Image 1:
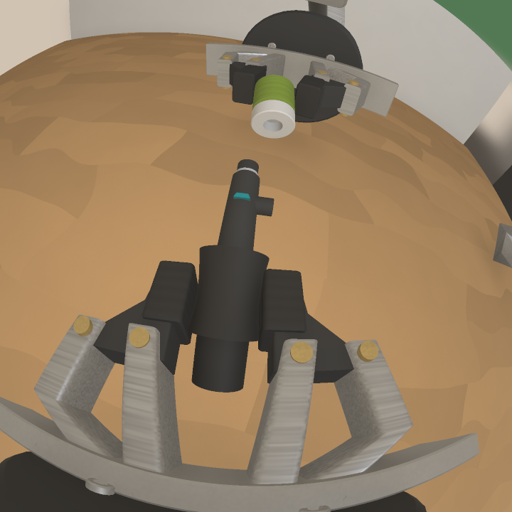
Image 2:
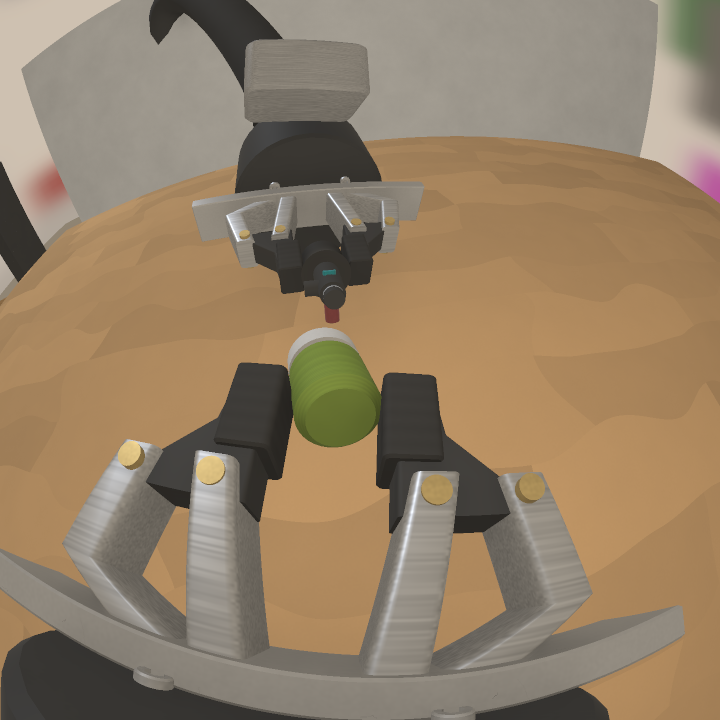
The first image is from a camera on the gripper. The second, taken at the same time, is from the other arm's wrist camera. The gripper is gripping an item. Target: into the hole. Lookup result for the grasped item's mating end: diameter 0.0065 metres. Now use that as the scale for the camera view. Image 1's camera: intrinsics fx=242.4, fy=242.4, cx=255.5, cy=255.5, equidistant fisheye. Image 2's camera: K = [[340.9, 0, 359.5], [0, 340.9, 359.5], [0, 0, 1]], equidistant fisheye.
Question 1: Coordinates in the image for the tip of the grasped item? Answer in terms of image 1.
x=248, y=164

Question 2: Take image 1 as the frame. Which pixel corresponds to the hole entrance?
x=272, y=125

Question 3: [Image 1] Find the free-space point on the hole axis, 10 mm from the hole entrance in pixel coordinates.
x=271, y=146

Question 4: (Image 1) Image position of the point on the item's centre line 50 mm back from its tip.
x=223, y=336

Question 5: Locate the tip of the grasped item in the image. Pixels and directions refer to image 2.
x=334, y=299

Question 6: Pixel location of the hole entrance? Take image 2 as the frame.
x=322, y=359

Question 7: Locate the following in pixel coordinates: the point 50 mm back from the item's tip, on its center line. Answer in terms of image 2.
x=322, y=261

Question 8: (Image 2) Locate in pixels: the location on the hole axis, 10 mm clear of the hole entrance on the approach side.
x=317, y=342

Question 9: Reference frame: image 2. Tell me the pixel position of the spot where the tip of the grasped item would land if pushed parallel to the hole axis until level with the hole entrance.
x=351, y=328

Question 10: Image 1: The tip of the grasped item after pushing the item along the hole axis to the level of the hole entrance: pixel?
x=253, y=111

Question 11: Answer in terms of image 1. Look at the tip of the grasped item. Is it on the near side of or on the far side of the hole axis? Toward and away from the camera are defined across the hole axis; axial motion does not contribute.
Near side

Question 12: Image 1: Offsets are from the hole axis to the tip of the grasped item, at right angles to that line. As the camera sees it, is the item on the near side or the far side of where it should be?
the near side

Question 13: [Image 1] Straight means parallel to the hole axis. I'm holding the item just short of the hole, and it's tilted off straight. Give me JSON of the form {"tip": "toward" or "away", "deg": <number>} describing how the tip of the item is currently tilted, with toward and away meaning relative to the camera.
{"tip": "away", "deg": 3}

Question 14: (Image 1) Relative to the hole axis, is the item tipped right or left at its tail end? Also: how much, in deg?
Left, 3°

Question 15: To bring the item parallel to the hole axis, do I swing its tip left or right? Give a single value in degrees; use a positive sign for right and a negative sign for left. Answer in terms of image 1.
-3

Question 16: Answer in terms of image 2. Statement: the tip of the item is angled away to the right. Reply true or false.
false

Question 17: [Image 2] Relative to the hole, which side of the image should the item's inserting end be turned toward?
Right
